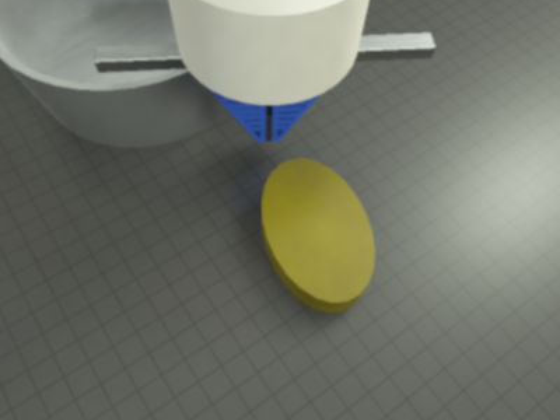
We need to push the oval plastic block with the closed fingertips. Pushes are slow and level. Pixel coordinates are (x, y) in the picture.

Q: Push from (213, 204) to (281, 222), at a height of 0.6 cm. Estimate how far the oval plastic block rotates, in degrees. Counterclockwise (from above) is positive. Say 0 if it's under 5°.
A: 0
